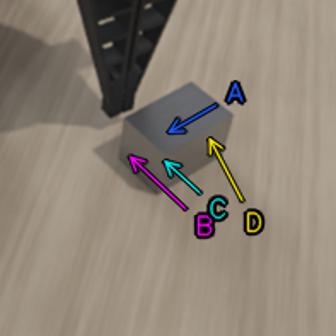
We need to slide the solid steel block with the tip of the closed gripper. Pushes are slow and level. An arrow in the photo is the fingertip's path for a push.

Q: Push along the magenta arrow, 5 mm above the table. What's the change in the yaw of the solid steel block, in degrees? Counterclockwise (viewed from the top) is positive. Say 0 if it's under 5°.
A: -46
